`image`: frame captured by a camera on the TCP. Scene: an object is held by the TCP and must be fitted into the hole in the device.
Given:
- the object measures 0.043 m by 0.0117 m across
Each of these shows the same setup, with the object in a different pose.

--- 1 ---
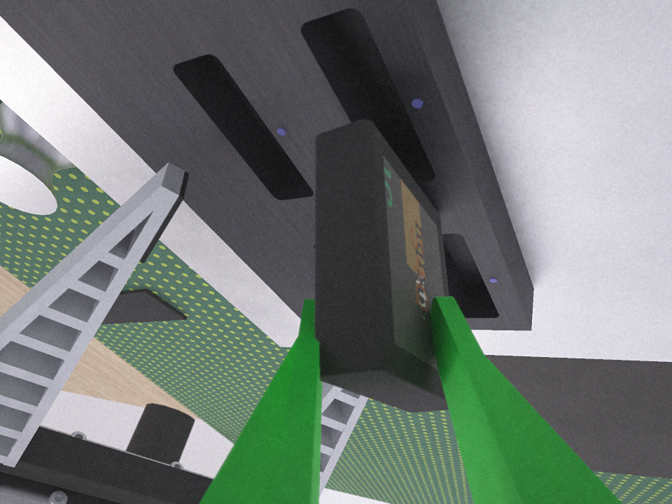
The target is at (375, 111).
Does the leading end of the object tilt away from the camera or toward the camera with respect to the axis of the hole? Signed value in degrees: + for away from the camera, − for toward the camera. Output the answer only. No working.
-6

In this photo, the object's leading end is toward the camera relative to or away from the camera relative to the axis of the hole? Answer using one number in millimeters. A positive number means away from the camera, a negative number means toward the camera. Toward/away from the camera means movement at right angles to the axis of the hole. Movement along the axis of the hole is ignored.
12.8

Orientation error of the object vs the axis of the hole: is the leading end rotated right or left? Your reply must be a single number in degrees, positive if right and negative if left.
-16
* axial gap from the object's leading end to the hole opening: 6.1 mm

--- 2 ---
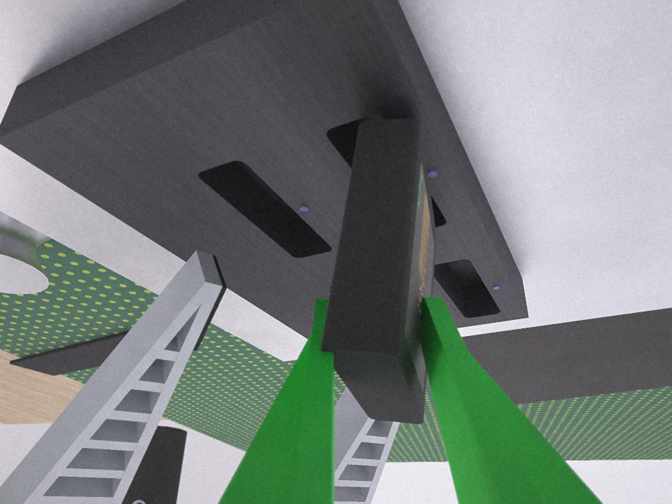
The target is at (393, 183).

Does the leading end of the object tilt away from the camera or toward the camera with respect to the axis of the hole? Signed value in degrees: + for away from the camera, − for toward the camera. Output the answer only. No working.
1

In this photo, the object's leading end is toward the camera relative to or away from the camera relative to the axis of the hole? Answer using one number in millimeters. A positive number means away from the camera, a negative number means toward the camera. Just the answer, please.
-1.1

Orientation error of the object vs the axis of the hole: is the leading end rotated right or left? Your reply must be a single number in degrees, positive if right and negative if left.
7
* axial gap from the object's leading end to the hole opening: 2.4 mm

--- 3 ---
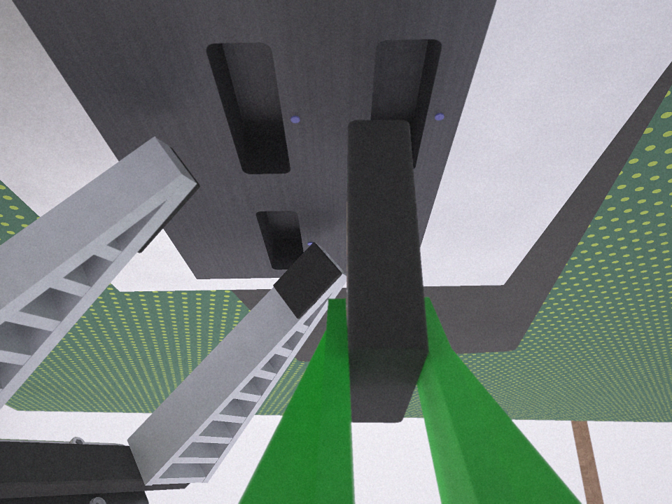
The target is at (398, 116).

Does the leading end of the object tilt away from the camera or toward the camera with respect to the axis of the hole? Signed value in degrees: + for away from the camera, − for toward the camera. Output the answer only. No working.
7

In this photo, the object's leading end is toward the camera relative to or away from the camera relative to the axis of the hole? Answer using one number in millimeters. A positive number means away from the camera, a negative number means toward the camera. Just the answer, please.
5.4

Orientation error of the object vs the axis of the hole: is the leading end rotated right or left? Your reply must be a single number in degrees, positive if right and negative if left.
1
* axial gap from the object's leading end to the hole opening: 15.2 mm

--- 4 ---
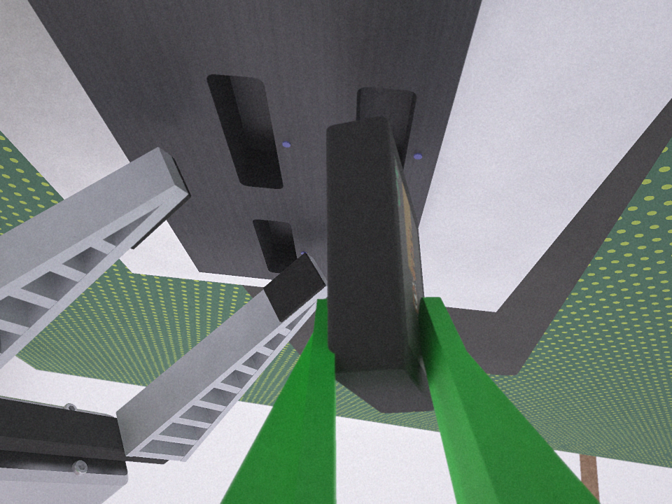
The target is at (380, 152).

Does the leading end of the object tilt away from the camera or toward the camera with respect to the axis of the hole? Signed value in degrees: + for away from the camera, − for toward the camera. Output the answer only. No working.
0

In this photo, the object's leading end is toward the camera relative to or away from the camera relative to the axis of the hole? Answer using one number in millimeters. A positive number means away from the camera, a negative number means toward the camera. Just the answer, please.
-8.9

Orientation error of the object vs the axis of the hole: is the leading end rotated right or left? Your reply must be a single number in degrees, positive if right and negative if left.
-8
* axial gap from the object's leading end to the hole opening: 14.2 mm

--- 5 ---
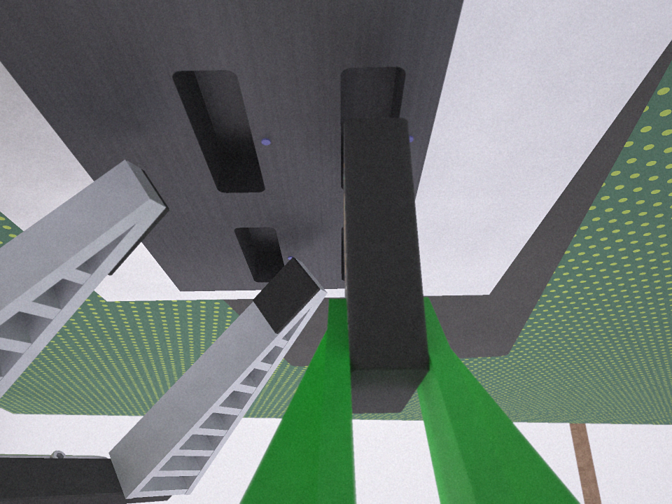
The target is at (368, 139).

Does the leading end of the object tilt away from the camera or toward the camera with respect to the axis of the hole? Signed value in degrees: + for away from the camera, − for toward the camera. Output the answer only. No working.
0

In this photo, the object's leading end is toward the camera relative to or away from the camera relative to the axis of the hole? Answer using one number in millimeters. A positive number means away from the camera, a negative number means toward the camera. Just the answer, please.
0.0

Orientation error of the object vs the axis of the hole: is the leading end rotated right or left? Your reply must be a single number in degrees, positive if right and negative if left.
0
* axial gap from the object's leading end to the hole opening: 11.3 mm

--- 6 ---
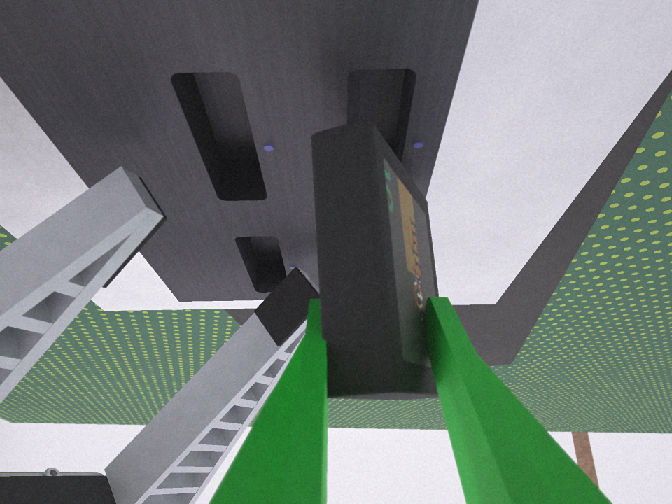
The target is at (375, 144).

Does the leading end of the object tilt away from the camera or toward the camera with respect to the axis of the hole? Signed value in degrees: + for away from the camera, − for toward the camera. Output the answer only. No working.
-8

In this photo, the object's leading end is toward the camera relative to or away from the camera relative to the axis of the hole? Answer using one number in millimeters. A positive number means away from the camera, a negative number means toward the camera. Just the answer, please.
0.0

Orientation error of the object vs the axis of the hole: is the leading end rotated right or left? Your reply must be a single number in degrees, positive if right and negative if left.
-2
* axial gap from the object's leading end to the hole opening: 7.4 mm

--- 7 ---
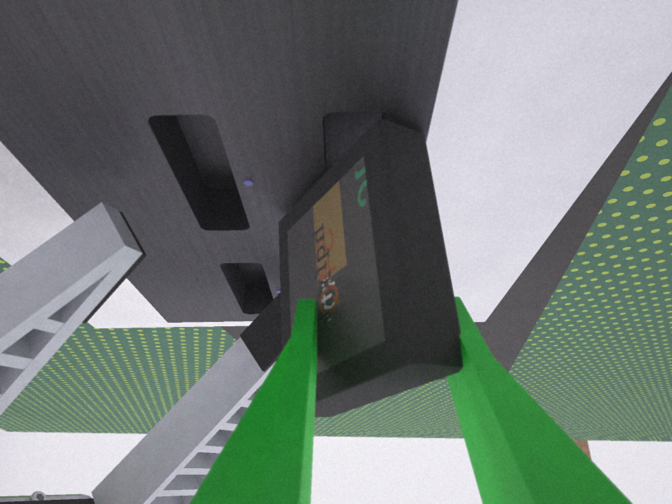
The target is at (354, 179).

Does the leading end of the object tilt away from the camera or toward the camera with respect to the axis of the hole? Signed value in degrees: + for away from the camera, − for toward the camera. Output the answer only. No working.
0

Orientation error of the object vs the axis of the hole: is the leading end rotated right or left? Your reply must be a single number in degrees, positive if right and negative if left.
-3
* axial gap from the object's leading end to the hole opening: 1.1 mm

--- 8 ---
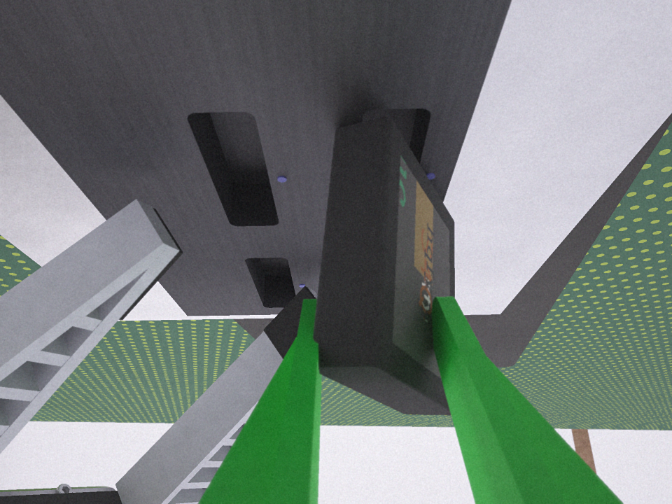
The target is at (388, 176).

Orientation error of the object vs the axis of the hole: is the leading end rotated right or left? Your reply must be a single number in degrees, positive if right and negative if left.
6
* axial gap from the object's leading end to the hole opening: 1.5 mm
